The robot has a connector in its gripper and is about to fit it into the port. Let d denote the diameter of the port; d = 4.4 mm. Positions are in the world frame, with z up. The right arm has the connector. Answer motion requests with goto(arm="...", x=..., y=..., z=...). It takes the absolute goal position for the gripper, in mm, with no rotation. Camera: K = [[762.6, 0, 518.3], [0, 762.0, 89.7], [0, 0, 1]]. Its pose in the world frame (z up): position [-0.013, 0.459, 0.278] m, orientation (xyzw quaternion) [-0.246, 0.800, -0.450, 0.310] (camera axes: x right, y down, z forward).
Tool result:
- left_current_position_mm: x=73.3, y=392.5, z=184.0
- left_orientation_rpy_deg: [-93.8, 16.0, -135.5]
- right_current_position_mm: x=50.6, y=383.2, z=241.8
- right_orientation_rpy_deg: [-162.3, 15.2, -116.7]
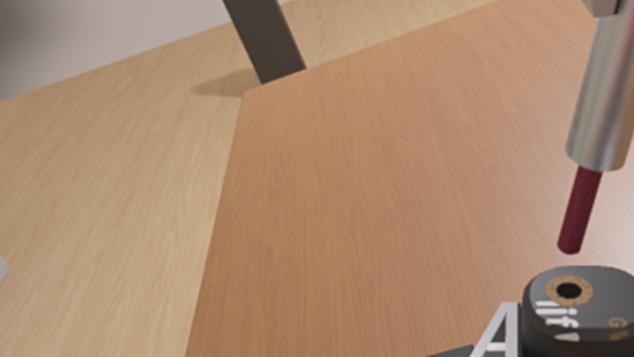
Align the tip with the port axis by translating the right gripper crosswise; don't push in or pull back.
goto(arm="right", x=49.7, y=383.7, z=241.7)
